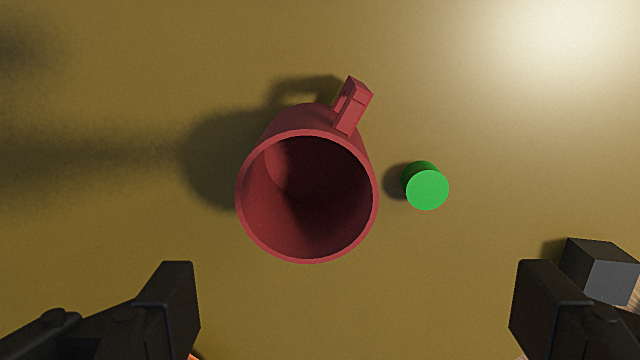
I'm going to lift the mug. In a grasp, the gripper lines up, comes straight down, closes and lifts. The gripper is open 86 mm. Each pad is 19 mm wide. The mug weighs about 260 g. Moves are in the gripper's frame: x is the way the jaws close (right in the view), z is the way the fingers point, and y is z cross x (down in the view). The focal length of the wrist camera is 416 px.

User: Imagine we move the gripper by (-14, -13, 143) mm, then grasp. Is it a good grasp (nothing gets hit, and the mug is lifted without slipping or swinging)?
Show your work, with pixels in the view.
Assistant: Open fingertips: (242, 135) and (388, 134)
Their height above the table: 84 mm
Way in: clear.
The fingers overlap it by 18 mm from their tips.
Width at the pads: 65 mm
Once gripped, the pads press on it head-on.
Weight: about 260 g
Center of mass: (314, 163), 30 mm horizontally from the middle of where it's gripped
The pads can hold that.
Answer: Yes

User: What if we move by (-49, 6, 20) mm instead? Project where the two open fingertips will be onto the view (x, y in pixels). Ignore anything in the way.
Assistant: (68, 276) and (332, 275)

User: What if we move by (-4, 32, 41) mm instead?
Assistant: (225, 306) and (445, 305)
